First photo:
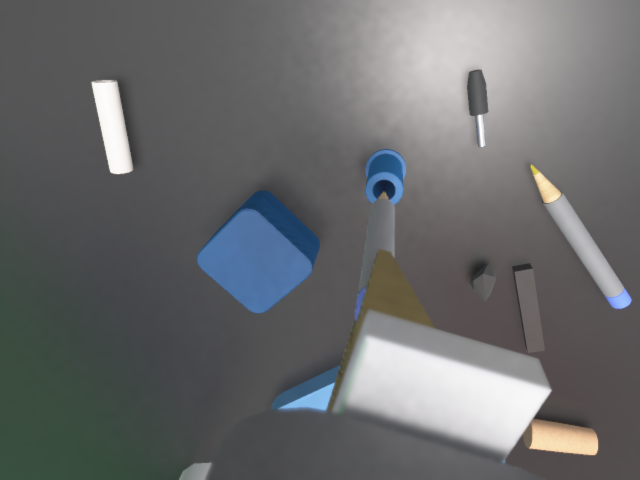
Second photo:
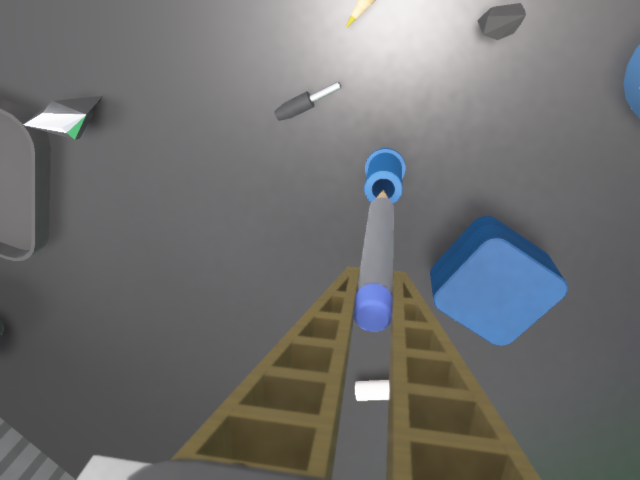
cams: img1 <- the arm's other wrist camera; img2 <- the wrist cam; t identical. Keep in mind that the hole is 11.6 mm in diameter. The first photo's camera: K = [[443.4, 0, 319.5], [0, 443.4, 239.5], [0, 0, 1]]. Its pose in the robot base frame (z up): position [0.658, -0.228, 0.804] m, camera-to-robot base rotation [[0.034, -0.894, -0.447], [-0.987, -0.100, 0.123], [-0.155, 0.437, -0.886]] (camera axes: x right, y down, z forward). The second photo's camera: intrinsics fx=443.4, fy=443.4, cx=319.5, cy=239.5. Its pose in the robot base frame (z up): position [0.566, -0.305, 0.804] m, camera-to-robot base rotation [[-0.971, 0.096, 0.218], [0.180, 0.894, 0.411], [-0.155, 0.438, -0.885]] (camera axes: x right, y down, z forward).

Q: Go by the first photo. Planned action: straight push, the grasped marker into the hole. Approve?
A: Yes. It's lined up and straight, so slide it straight in.
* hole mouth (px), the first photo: (384,190)
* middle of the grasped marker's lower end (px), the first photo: (383,192)
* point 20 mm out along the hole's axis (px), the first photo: (382,205)
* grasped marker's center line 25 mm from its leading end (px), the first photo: (382,211)
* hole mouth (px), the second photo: (383,189)
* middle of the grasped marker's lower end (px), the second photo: (383,191)
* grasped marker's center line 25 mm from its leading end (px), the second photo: (381,210)
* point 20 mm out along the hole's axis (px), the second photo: (382,203)
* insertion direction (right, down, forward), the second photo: [0.16, -0.44, 0.89]
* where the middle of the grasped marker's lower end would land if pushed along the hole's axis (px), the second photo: (383,189)
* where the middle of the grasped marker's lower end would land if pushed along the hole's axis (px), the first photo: (384,190)
